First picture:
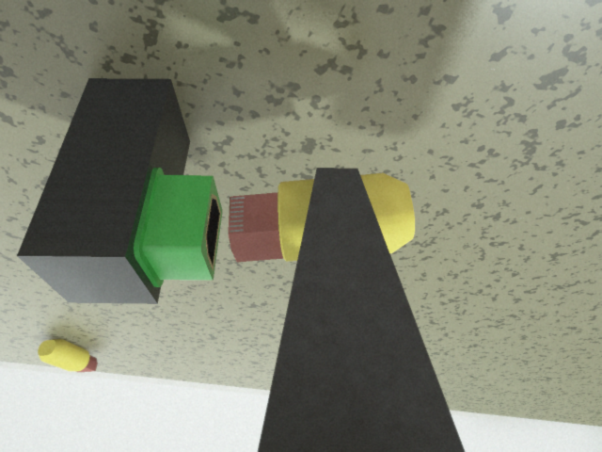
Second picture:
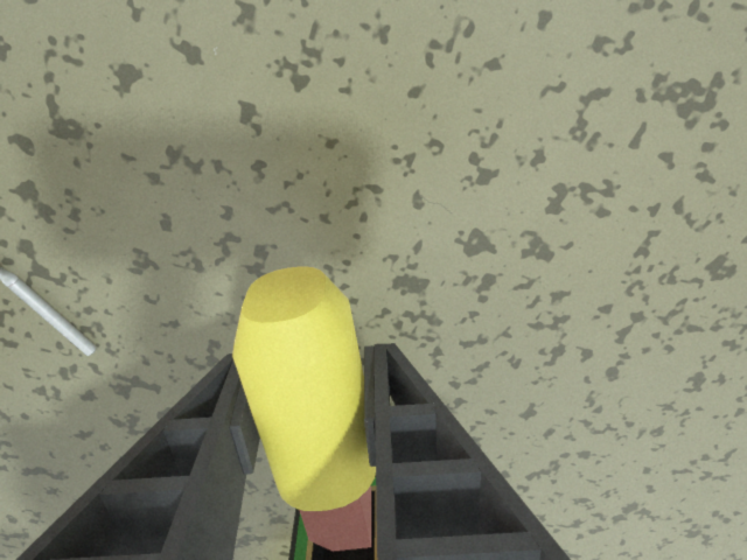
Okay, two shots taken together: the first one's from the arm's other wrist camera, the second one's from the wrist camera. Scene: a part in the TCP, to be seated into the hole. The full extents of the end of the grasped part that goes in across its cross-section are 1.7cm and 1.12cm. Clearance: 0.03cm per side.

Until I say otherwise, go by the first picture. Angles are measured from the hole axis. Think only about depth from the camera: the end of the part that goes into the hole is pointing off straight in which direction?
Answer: Away from the camera
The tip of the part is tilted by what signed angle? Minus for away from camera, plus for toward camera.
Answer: -2°
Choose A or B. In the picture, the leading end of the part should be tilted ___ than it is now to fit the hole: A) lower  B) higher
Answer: B
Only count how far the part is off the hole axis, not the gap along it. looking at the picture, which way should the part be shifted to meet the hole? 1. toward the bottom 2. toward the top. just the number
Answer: 1
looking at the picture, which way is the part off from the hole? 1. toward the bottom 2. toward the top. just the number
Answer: 2
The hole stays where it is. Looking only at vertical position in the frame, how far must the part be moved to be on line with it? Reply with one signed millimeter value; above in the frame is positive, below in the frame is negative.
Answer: -0.8 mm
